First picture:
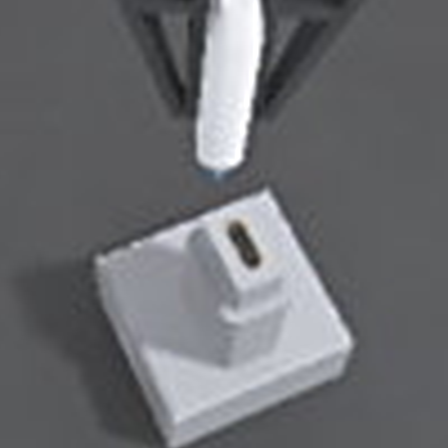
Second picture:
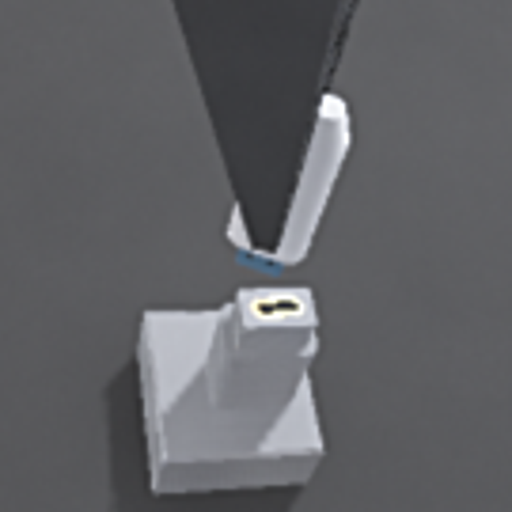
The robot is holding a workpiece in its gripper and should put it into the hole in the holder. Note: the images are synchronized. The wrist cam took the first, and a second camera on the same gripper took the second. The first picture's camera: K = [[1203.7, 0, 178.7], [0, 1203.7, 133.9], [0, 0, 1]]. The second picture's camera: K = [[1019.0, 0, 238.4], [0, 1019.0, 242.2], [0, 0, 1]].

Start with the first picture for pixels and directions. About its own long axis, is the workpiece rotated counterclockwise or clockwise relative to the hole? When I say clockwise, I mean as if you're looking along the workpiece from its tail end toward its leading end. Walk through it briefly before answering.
Across its leading end, its midline runs from [206, 154] to [223, 154]
Matched to the hole, that would run from [207, 157] to [223, 151]
So it's rolled about 26° clockwise
Answer: clockwise

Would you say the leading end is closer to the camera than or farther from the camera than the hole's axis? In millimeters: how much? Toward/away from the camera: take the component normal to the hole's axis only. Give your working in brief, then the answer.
The first picture: leading end at [215, 154], hole at [243, 244]
The second picture: leading end at [258, 265], hole at [277, 307]
Let g be the gap along the axis, d the offset away from the first picture's camera, and s the offset to the right in the first picture
s ≈ -6.5 mm
In the first picture it looks 12.0 mm out along the axis: 0.45 g + 0.89 d + 0.03 s = 12.0
In the second picture it looks 5.5 mm out along the axis: 0.58 g + 0.1 d + 0.81 s = 5.5
Solving: g = 17.7 mm, d = 4.7 mm
Answer: 4.7 mm farther
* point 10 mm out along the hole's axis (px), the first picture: [249, 214]
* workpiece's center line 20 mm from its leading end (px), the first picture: [225, 78]
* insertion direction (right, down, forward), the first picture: [-0.04, 0.52, 0.85]
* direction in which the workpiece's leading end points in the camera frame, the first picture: [-0.04, 0.52, 0.85]
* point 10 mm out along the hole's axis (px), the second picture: [288, 277]
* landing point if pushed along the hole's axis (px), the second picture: [240, 320]
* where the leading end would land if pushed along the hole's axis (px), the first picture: [207, 210]

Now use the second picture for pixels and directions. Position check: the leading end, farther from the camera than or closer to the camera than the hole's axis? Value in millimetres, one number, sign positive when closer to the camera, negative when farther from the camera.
+5.7
